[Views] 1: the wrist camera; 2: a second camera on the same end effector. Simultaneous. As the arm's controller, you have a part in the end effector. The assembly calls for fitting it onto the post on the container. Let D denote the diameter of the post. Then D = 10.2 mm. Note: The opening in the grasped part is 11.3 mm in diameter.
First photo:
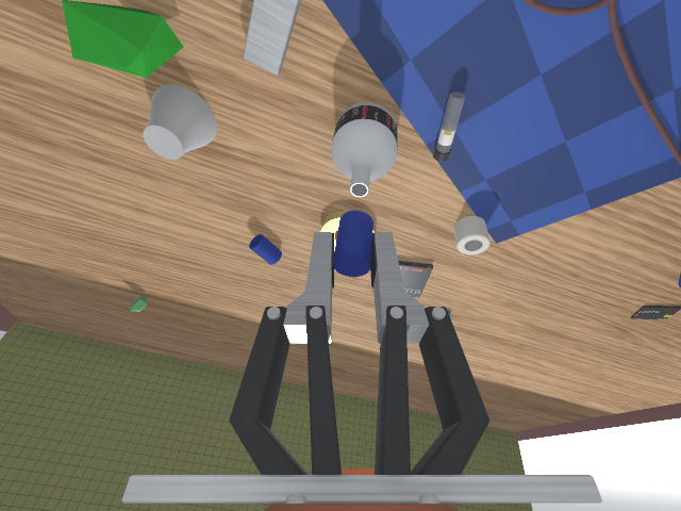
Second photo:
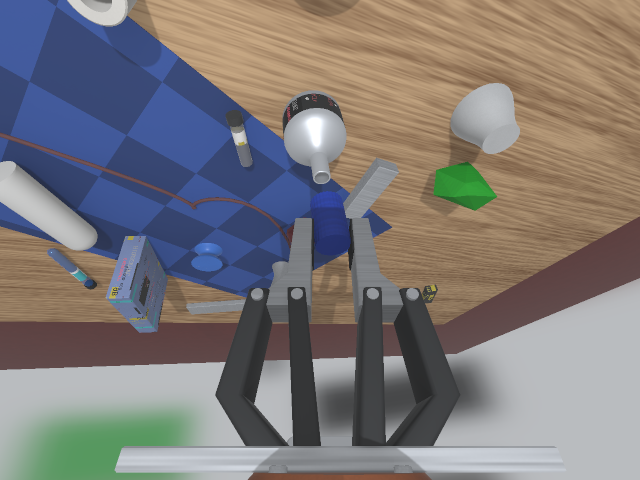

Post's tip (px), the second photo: (321, 177)
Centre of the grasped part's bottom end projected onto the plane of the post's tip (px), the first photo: (359, 194)
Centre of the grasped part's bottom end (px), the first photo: (356, 222)
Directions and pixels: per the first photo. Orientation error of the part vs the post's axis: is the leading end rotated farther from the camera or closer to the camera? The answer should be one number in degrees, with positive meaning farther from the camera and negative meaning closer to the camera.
-1.0
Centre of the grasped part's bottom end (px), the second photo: (326, 203)
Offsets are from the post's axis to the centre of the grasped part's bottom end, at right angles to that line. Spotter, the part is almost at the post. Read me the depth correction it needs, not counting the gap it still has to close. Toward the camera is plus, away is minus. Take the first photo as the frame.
+3 mm
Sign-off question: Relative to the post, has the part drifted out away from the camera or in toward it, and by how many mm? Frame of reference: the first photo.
Out away from the camera, 3 mm
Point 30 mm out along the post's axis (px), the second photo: (328, 218)
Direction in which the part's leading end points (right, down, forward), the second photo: [-0.11, -0.80, 0.58]
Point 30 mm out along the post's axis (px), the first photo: (354, 230)
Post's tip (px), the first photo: (359, 190)
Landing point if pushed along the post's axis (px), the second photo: (321, 174)
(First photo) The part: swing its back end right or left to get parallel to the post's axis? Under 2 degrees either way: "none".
none
